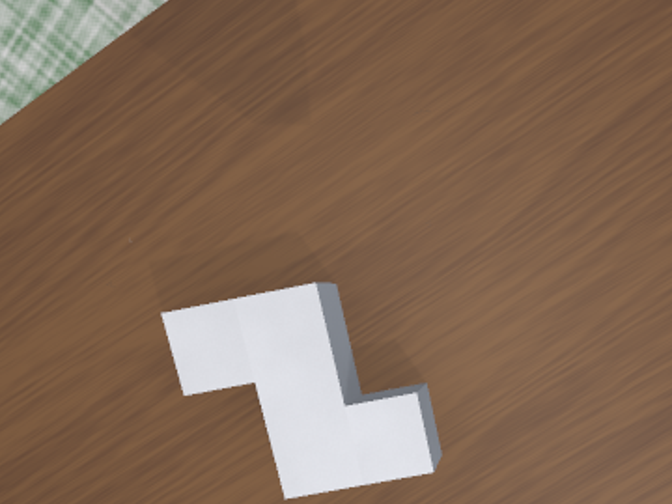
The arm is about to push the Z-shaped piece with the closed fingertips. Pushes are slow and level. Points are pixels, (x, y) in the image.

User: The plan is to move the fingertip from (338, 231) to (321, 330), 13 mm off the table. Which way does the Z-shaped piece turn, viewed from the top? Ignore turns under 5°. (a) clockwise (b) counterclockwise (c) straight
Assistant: c
